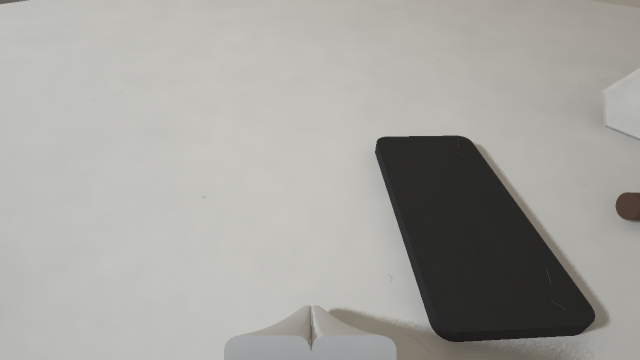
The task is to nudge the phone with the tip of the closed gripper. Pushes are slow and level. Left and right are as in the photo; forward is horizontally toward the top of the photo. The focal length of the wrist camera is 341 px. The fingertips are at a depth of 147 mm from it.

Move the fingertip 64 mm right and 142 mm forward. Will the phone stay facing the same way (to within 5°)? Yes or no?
No

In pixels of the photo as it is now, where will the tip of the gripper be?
(400, 139)

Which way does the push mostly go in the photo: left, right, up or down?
up

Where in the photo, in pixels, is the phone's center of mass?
(456, 210)

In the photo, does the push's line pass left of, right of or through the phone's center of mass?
Left of it

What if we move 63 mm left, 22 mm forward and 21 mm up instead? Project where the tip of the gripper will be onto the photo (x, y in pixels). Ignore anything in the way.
(167, 244)

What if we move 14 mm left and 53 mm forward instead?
(287, 225)

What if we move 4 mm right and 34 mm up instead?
(323, 271)
